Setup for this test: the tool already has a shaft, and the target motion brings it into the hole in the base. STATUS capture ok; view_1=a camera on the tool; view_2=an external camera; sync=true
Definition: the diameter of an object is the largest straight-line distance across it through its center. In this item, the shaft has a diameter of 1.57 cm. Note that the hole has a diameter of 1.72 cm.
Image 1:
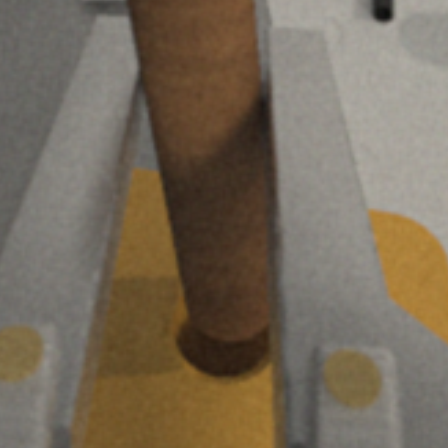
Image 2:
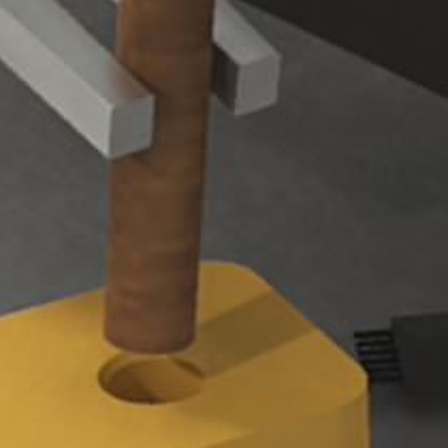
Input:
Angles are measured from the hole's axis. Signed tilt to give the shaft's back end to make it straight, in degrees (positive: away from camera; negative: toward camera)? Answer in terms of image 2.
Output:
-4°
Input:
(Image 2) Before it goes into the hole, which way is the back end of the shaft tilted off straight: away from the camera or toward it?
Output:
The back end is tilted 4° away from the camera.
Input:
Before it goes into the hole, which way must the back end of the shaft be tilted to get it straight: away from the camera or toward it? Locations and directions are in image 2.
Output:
The back end must be tilted 4° toward the camera.
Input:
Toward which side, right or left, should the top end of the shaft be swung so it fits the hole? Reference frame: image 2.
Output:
left
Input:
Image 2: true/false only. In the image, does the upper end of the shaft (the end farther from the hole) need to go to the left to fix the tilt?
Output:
true
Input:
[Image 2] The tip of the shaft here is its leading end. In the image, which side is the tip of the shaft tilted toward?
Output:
Left
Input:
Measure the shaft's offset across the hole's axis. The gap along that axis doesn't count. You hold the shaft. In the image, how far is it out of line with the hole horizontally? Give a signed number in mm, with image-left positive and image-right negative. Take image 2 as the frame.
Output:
+1 mm
